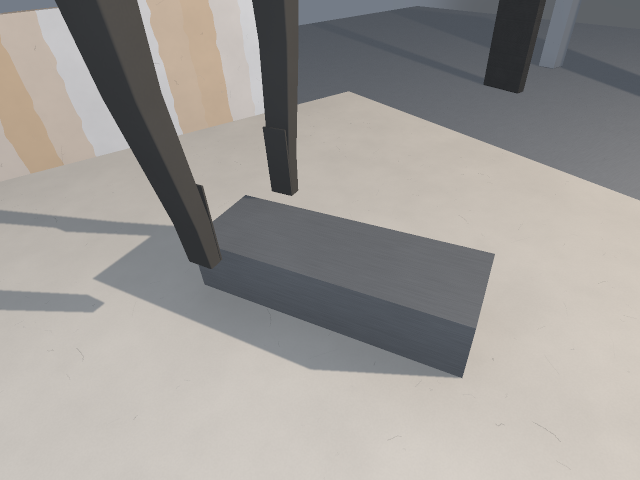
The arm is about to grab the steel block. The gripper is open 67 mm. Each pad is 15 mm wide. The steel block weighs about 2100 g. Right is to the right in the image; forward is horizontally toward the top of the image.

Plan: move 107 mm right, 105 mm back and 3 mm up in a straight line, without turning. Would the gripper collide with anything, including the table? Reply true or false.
false
